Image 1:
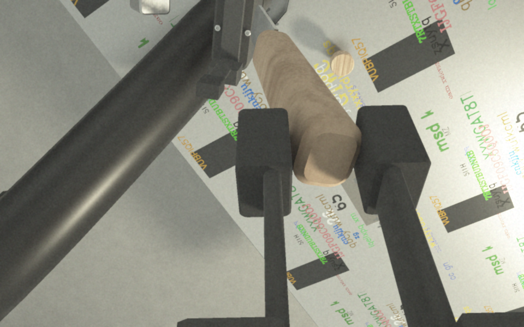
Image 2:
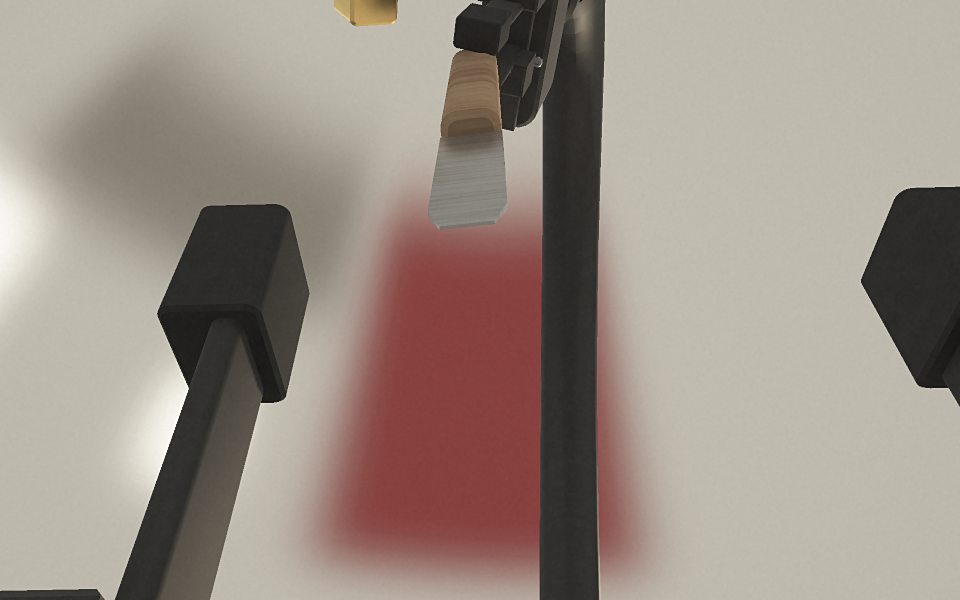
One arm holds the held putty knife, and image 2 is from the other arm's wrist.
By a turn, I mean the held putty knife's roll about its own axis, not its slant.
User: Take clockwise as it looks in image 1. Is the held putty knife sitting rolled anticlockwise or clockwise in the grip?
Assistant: clockwise

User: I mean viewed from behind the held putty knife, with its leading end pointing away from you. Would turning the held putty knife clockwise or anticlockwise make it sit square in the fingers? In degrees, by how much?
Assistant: anticlockwise, 14.9 degrees

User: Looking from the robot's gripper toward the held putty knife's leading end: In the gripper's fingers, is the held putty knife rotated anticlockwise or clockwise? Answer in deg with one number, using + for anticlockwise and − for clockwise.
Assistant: -14.9

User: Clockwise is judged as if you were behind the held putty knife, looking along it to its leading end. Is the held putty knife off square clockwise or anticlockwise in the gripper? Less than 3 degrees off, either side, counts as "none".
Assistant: clockwise

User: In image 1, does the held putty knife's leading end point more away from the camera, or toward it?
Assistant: away
